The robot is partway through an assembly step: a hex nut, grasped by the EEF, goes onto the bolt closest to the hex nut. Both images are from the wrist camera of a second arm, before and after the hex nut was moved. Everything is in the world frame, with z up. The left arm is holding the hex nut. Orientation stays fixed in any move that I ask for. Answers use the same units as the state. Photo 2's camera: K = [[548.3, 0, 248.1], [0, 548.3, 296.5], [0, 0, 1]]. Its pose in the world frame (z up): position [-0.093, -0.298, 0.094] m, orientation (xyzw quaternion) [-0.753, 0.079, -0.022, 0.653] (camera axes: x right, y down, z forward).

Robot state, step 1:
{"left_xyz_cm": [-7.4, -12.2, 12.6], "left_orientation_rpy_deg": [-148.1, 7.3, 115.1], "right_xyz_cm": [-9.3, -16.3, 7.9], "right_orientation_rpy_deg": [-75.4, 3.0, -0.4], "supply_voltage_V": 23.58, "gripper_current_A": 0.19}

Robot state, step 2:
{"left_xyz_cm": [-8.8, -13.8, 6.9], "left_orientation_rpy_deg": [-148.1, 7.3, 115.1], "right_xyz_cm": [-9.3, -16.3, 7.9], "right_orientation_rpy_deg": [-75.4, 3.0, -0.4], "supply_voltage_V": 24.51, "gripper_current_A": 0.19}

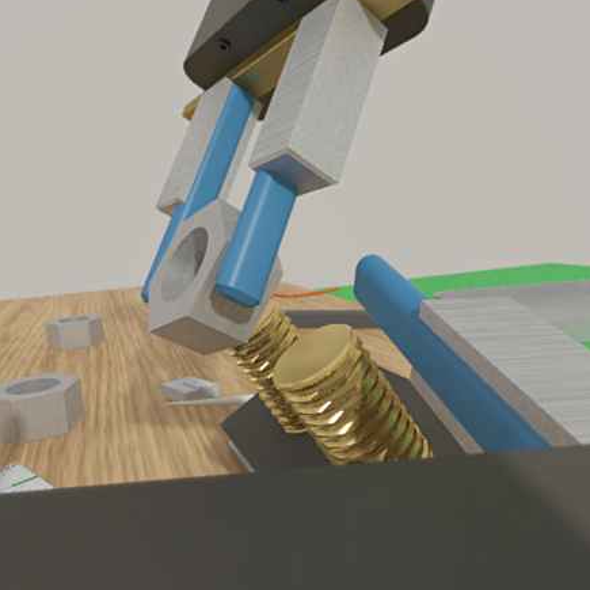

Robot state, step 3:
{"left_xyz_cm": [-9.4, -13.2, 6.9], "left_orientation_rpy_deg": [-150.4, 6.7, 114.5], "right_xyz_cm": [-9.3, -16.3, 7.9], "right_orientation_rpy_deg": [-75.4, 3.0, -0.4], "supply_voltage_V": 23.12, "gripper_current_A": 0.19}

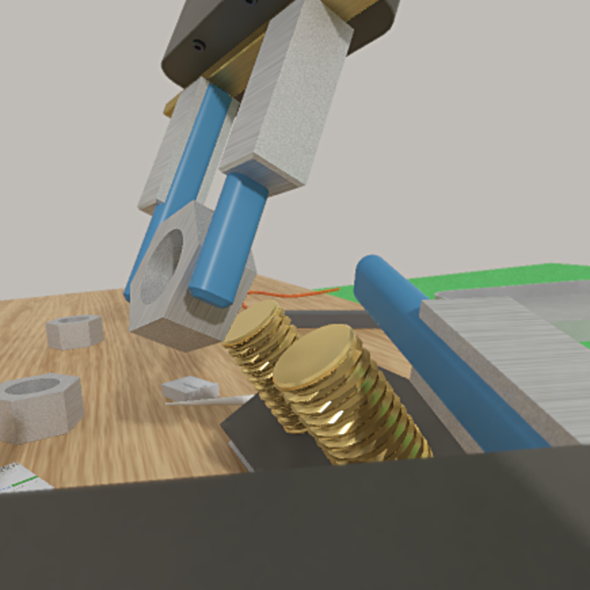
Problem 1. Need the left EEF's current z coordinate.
6.9 cm
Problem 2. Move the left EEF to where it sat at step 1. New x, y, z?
[-7.4, -12.2, 12.6]
